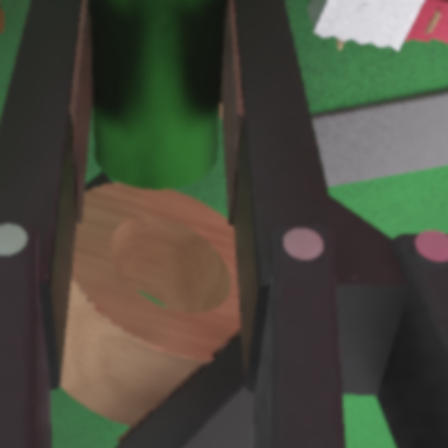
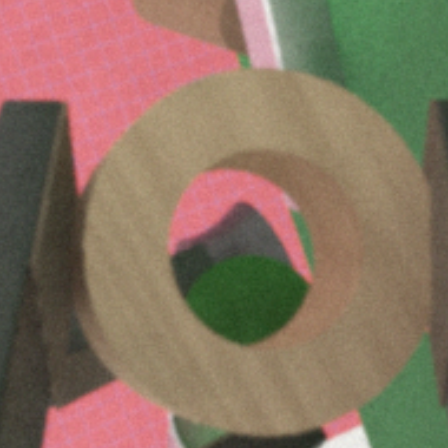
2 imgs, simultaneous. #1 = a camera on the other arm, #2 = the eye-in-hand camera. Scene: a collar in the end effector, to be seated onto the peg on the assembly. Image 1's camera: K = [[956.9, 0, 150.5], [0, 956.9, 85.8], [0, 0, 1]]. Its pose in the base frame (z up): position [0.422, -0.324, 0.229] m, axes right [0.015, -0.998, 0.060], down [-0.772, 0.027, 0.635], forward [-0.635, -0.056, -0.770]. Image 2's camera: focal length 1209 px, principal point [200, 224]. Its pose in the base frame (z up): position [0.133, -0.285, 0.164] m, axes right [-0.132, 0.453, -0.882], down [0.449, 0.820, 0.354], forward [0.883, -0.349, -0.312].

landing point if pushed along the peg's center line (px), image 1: [174, 164]
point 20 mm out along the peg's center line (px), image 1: [154, 235]
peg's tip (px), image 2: [254, 321]
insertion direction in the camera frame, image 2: [-0.03, 0.41, 0.91]
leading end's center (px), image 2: [229, 259]
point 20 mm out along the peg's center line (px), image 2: [264, 273]
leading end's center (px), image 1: [171, 262]
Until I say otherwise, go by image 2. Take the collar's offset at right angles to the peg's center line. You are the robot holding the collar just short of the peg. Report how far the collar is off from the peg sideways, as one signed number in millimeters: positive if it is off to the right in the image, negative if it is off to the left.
-5 mm
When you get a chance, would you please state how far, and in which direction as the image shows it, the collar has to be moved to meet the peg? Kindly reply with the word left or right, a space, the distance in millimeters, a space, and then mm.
right 5 mm
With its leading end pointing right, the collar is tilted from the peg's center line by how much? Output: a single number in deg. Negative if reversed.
-13.5
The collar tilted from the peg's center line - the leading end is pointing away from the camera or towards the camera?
away
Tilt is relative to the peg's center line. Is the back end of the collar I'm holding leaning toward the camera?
Yes.
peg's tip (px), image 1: [156, 151]
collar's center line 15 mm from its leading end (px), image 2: [256, 251]
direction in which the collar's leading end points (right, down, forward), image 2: [-0.21, 0.09, 0.97]
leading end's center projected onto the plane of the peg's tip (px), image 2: [221, 316]
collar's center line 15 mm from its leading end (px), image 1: [142, 315]
